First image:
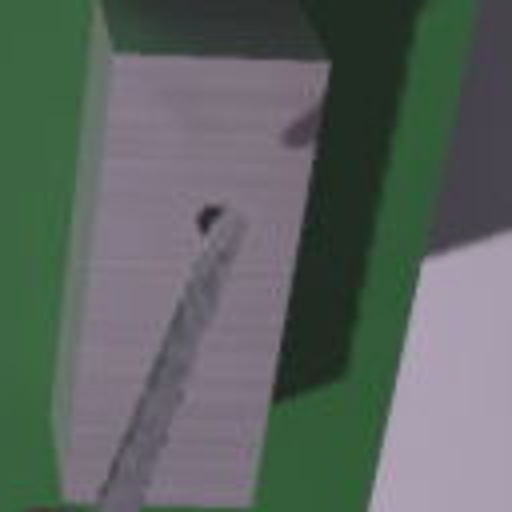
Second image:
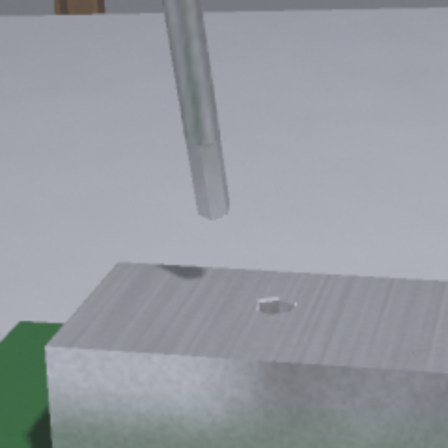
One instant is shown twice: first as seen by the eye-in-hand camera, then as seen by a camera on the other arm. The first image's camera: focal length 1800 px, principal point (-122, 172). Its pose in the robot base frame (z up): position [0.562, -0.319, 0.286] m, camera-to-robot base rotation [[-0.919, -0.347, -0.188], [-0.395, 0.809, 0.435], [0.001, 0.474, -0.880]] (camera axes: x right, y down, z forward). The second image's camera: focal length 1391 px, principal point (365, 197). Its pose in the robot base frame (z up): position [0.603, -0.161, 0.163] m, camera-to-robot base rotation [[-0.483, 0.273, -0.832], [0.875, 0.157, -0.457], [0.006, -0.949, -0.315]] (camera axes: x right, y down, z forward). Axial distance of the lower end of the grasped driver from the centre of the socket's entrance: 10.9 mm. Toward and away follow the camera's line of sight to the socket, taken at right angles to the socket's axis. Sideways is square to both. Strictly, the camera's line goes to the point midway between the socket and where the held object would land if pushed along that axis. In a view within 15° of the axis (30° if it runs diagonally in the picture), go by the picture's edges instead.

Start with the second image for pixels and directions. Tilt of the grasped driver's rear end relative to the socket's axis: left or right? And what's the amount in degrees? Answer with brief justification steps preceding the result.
Tip at (214, 210)
20 mm back along its center line: (189, 52)
If it were straight, that would be at (208, 26)
The difference has a component of 18.0 px left
At about 10.03 px/mm, that's 18.0 / 10.03 = 1.8 mm
Its rear end leans asin(1.8 / 20) = 5° that way, so its tip points right
Answer: 5 degrees left

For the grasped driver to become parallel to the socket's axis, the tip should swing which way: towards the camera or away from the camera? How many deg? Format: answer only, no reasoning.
20 degrees towards
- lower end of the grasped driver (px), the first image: (231, 221)
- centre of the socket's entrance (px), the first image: (215, 221)
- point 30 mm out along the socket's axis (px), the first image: (264, 367)
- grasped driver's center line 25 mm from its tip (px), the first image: (186, 334)
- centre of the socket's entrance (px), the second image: (274, 305)
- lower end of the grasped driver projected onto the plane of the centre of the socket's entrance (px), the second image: (217, 305)
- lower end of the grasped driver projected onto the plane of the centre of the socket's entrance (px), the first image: (214, 174)

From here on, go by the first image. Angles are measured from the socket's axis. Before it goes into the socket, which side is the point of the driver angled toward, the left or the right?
It's angled toward the right.

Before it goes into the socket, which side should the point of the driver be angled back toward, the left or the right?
It should be angled back toward the left.
